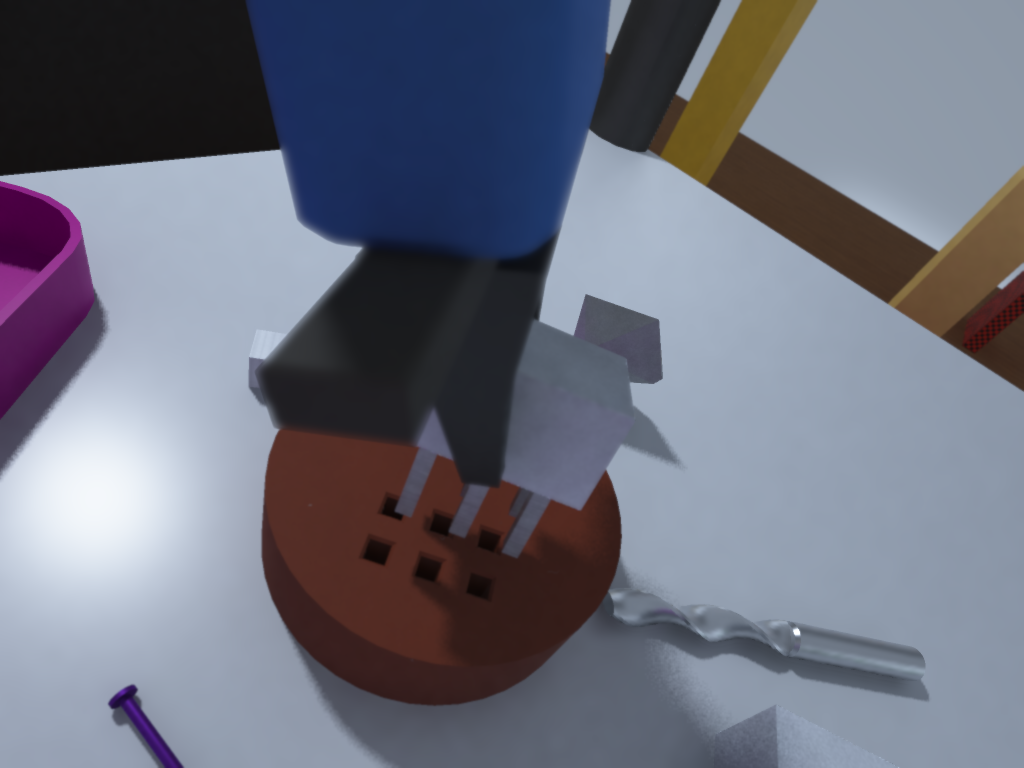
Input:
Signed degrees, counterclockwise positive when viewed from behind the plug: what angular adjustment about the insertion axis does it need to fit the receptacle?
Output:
+2
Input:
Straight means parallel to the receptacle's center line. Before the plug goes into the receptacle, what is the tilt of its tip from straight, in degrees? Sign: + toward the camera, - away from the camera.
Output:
+13°
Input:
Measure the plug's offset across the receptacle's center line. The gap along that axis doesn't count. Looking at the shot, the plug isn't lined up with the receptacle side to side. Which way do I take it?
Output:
Left
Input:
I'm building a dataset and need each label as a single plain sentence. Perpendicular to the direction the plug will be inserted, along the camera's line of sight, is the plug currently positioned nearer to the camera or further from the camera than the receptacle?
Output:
It is positioned further from the camera.
